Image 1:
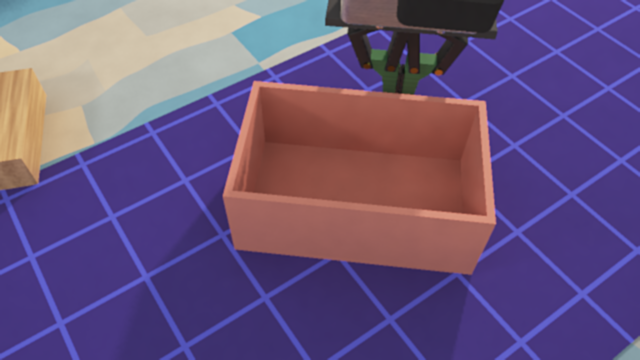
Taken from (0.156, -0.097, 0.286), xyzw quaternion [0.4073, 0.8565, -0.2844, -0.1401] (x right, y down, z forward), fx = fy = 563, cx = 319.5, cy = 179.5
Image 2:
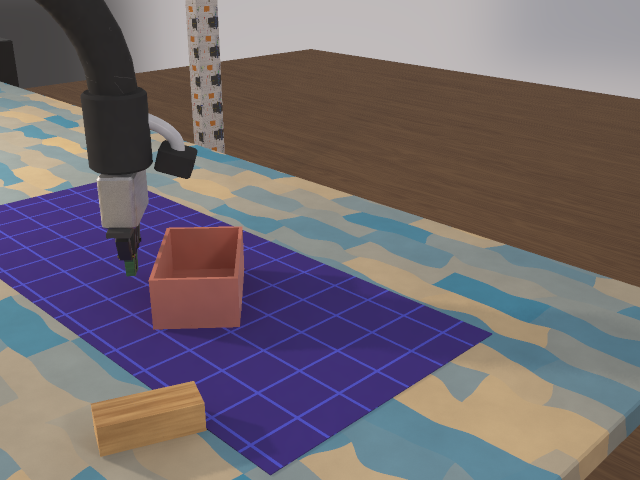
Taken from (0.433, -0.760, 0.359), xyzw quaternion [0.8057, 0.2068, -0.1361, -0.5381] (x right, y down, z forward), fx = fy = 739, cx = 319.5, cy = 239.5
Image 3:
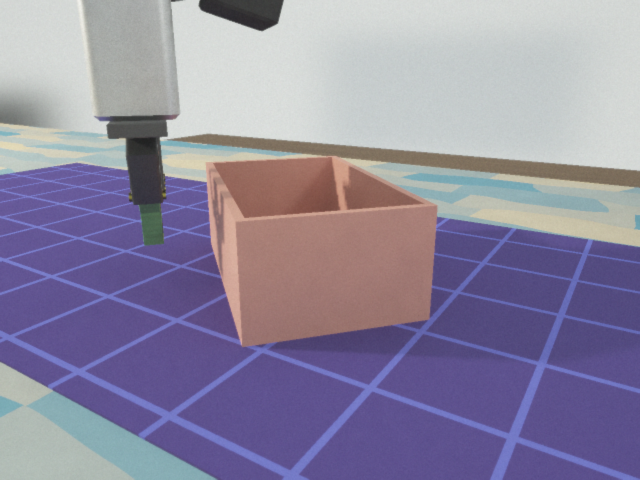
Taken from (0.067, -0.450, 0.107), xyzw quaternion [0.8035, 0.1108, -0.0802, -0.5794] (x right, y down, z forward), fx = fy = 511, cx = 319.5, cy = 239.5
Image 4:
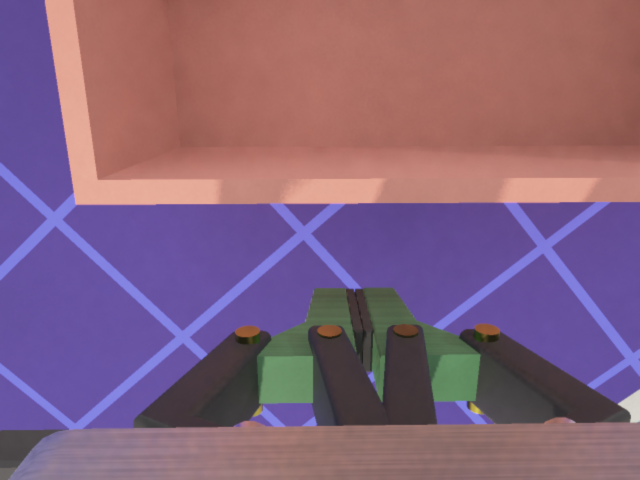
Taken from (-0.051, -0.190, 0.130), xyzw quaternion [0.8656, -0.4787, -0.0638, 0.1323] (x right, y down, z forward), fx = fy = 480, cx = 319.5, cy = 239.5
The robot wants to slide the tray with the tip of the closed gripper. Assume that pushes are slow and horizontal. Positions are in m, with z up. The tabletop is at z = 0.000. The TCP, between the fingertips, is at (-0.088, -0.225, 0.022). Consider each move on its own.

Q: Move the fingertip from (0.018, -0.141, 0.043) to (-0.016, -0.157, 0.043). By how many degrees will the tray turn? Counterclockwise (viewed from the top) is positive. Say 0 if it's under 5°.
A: 14

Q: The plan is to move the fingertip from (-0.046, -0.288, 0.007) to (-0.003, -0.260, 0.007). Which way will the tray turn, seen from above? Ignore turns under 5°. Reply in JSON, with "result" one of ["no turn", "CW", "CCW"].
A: {"result": "CCW"}

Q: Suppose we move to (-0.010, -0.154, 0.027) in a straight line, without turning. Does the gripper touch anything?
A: Yes

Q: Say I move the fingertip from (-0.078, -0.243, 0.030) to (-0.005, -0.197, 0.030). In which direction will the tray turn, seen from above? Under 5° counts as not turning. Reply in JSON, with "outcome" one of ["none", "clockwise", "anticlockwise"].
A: {"outcome": "none"}

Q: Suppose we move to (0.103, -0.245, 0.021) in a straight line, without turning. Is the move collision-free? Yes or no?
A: No

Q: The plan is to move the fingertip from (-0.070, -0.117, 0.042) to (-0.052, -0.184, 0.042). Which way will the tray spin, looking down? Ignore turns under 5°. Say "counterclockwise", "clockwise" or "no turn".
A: counterclockwise

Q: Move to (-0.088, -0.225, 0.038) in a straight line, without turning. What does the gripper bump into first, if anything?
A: Nothing

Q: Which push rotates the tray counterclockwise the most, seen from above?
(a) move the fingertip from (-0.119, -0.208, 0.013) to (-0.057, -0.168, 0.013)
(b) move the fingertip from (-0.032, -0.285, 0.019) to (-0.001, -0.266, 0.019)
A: (b)

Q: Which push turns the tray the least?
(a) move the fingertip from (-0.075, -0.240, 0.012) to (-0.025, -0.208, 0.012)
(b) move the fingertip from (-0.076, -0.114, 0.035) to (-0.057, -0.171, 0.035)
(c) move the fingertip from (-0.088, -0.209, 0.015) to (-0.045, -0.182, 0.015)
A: (a)

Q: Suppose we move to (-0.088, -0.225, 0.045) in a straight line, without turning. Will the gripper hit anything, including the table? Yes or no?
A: No

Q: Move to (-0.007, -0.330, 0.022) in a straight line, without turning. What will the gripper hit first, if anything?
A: Nothing

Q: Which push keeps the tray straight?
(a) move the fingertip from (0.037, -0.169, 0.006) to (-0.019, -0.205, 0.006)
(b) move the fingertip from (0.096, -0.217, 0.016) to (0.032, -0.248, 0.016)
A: (a)
